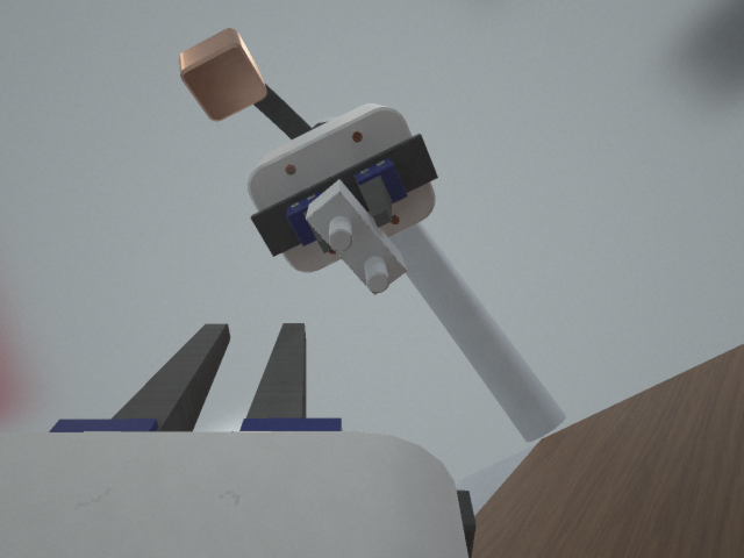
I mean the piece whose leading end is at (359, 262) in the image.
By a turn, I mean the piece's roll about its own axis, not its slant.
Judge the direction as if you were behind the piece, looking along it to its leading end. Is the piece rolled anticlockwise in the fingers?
no
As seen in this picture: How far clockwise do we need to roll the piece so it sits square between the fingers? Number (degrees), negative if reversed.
14
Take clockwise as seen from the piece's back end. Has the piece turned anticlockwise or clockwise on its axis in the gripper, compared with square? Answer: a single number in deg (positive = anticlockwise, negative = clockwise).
-14
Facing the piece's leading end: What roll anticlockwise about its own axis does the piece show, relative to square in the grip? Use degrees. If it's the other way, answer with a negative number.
14
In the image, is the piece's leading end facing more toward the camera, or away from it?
toward
